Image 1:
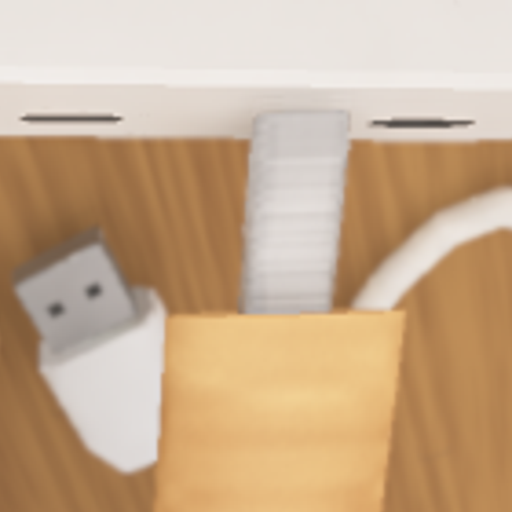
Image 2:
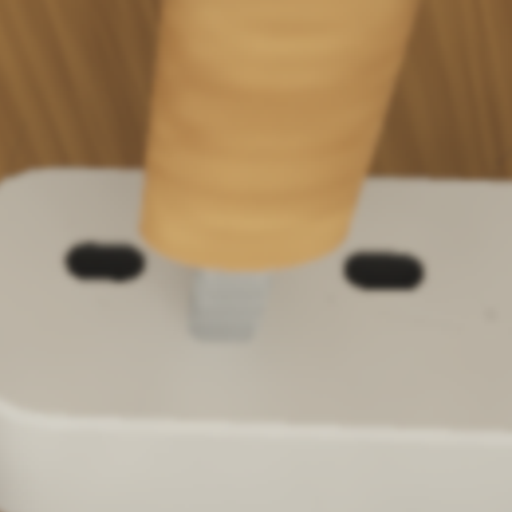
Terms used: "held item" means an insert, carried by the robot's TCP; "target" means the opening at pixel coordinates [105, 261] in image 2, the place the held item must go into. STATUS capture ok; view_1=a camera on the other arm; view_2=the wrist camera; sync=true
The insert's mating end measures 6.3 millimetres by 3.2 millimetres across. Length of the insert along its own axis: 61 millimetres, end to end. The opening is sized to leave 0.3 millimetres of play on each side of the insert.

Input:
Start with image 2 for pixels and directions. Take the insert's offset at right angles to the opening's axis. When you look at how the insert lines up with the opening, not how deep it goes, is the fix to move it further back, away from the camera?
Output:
Yes
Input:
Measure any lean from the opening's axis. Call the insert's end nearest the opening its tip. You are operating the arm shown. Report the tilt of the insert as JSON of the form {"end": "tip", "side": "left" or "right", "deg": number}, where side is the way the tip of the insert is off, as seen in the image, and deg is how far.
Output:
{"end": "tip", "side": "right", "deg": 3}
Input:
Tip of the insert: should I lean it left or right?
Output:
Left.
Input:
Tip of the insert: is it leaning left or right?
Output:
Right.
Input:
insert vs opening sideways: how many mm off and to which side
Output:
11.2 mm, right
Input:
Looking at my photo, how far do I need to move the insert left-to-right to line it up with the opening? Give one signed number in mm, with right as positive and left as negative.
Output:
-11.2 mm
